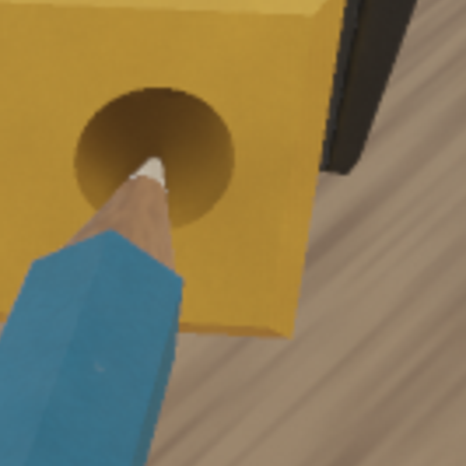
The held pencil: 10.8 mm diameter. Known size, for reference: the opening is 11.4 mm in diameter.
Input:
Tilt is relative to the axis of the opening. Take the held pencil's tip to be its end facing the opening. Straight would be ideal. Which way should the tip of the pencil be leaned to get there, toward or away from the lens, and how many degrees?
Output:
Toward the lens, 7°
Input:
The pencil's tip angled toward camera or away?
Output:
away
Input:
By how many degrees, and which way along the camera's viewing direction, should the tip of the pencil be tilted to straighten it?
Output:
7° toward the camera
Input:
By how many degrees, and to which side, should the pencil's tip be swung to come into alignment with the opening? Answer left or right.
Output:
7 degrees, left
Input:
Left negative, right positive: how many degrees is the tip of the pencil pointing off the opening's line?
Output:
7°
